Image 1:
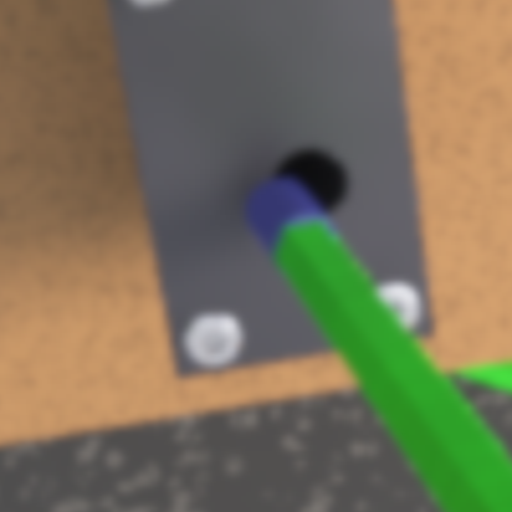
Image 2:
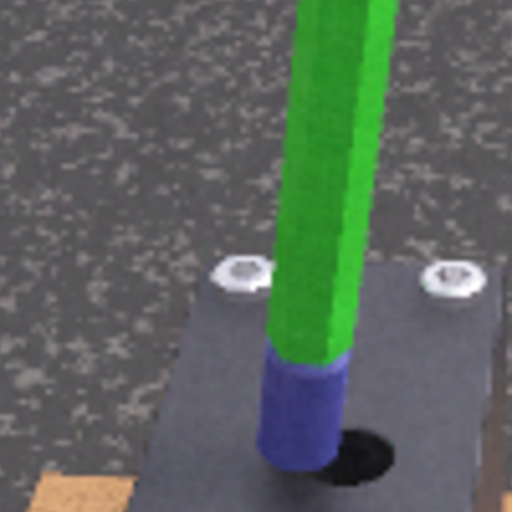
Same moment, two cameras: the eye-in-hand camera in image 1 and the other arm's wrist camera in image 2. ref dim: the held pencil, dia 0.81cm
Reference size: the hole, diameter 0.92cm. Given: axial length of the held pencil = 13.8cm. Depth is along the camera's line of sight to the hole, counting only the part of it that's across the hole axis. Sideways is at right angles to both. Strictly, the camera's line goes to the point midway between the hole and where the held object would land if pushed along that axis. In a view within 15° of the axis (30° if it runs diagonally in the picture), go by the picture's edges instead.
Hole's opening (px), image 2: (347, 456)
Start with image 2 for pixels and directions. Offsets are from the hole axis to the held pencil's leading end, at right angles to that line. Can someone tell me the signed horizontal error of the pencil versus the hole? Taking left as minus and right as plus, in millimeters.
-4.9 mm
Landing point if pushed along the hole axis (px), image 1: (273, 202)
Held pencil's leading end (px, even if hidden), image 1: (275, 206)
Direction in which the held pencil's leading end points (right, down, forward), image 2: [-0.04, 0.68, 0.73]
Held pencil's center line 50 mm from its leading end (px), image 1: (411, 394)
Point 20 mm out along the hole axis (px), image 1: (333, 242)
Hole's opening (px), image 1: (310, 184)
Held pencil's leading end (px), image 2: (296, 451)
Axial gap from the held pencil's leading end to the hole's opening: 1.5 mm
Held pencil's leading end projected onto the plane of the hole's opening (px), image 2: (297, 463)
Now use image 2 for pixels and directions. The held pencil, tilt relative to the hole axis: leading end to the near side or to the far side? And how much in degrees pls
Far side, 5°
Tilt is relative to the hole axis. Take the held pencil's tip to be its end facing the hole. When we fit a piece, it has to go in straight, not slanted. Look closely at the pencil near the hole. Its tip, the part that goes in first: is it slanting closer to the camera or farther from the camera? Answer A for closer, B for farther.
B
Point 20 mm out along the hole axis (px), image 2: (339, 283)
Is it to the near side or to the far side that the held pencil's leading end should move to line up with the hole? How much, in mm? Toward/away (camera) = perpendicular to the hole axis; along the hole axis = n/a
Far side, 0.7 mm
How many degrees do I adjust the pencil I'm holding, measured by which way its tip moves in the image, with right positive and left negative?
8°
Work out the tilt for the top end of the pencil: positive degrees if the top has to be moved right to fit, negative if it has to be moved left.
-8°
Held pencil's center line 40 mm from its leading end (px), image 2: (336, 99)
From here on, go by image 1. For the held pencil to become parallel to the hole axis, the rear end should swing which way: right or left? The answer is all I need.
Left
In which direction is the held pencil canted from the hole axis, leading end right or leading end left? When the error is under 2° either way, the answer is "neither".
Left
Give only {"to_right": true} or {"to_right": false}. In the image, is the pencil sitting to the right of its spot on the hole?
{"to_right": false}
